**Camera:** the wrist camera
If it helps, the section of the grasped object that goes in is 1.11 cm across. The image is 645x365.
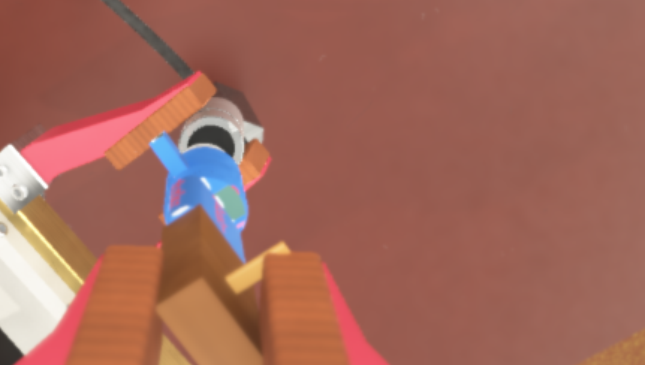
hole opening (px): [210, 148]
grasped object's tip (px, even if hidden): [203, 169]
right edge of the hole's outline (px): [234, 148]
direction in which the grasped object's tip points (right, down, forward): [-0.03, -0.27, 0.96]
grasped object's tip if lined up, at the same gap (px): [201, 203]
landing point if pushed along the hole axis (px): [213, 122]

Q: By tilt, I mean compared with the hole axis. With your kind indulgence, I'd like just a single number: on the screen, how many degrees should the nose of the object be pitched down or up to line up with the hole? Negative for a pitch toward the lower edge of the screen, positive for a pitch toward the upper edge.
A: -2°

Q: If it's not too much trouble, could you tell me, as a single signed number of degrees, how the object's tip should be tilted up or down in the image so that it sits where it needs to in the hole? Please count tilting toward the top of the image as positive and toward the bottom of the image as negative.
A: -2°

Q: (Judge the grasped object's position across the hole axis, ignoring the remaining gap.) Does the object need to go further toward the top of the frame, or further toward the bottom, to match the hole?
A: Further toward the bottom

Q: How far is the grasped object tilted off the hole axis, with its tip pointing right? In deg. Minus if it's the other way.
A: -4

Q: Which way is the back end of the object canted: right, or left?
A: It's canted right.

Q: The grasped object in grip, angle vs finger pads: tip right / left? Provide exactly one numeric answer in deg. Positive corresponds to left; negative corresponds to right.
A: 2
